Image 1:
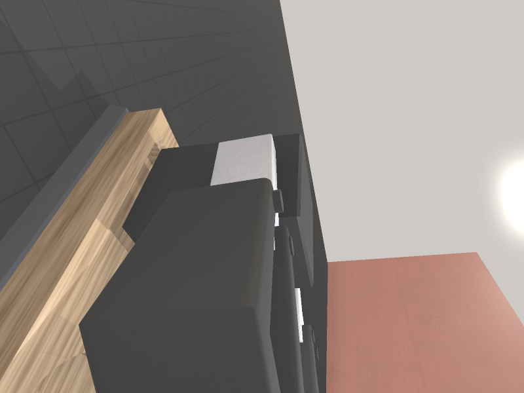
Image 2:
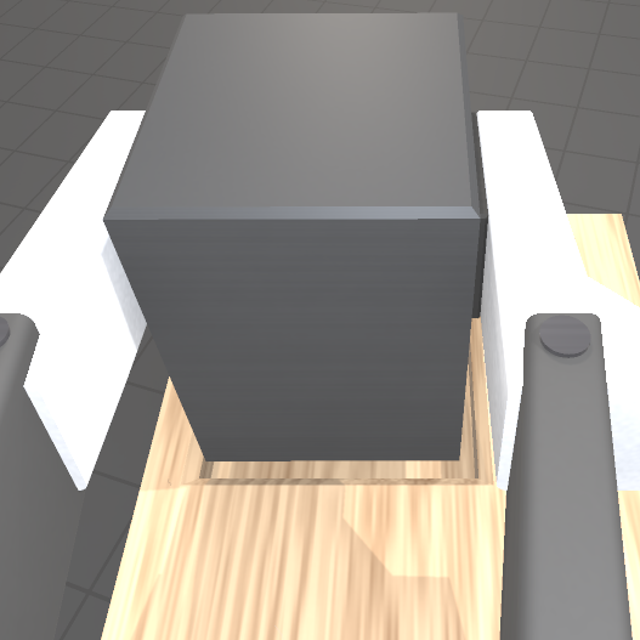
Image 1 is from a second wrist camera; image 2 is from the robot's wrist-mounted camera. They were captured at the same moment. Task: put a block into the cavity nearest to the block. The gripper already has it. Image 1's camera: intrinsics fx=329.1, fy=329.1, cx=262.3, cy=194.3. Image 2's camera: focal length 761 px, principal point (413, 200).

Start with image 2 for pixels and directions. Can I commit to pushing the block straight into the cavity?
Yes. It's lined up and straight, so guide it straight in.

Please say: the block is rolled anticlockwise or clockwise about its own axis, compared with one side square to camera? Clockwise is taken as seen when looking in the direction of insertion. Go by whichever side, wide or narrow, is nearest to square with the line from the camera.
Clockwise
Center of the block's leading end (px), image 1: (164, 219)
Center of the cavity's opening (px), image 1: (165, 219)
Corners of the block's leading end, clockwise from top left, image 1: (159, 152), (192, 214), (169, 286), (122, 226)
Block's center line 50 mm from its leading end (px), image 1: (292, 211)
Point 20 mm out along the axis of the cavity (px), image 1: (213, 216)
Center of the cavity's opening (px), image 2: (346, 352)
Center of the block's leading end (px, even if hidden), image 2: (341, 356)
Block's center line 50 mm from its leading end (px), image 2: (313, 131)
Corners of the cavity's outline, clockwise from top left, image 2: (241, 256), (465, 256), (479, 472), (196, 472)
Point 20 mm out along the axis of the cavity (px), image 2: (338, 278)
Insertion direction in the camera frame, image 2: [0.00, 0.70, 0.71]
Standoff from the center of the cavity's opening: 0 mm
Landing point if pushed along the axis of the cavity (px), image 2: (341, 356)
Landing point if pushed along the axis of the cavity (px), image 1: (164, 219)
